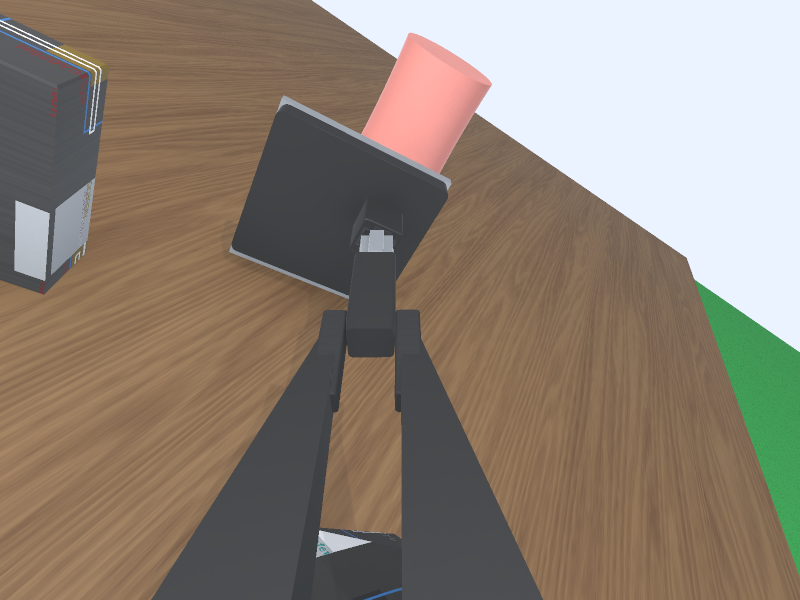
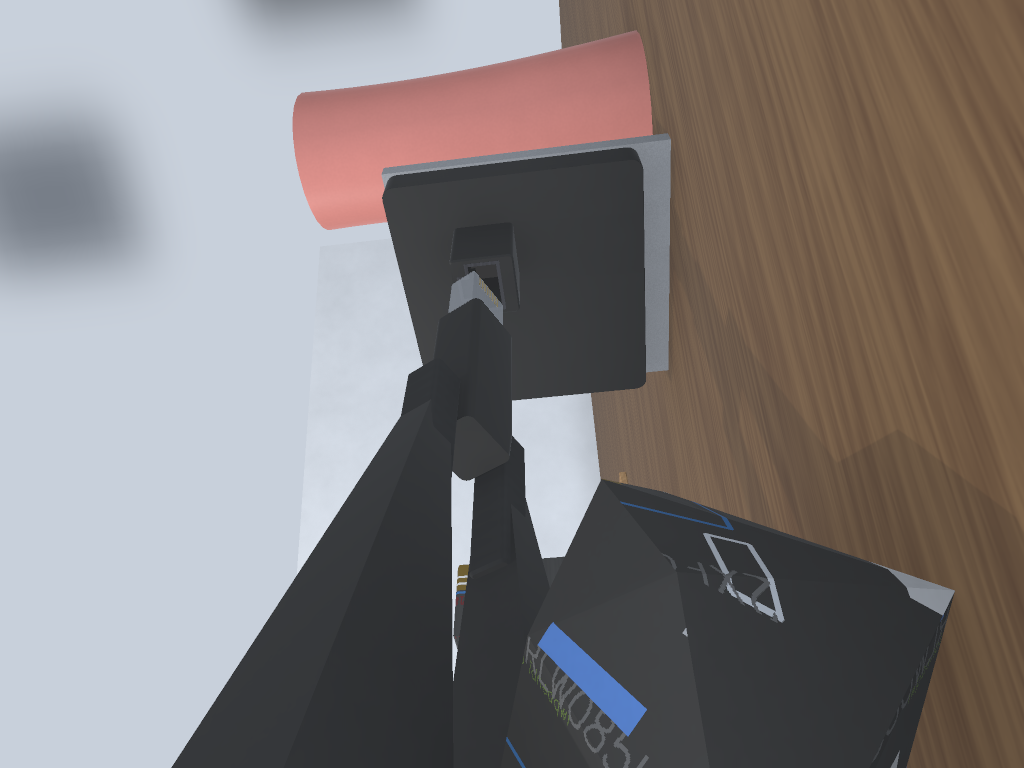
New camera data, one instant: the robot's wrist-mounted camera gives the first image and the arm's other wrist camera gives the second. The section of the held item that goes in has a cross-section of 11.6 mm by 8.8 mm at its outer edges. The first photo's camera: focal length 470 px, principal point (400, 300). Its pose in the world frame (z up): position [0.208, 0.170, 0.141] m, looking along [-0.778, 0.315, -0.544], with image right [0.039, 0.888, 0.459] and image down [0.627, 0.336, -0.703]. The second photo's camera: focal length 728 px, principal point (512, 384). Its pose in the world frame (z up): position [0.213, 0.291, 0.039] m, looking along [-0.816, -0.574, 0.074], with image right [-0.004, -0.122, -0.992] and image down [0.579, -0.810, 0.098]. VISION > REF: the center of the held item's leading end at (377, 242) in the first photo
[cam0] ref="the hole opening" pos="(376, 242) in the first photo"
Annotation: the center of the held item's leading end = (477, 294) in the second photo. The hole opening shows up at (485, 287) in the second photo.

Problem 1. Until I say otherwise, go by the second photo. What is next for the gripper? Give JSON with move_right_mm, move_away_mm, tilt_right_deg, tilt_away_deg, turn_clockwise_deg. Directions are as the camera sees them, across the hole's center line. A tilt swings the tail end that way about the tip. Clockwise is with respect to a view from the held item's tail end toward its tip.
{"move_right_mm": 1.7, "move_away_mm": -0.5, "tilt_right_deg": 0, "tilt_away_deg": 0, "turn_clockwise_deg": 28}
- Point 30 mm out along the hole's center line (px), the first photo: (372, 290)
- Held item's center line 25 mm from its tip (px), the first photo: (374, 282)
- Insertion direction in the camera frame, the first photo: [0.00, -0.61, 0.79]
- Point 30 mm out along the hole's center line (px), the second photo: (481, 360)
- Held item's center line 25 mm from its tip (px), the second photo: (473, 355)
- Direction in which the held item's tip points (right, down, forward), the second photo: [0.00, -0.61, 0.79]
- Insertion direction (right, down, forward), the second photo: [0.00, -0.61, 0.79]
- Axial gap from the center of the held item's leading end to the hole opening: 2.9 mm
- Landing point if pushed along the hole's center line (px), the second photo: (478, 288)
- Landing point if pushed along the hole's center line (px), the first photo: (377, 238)
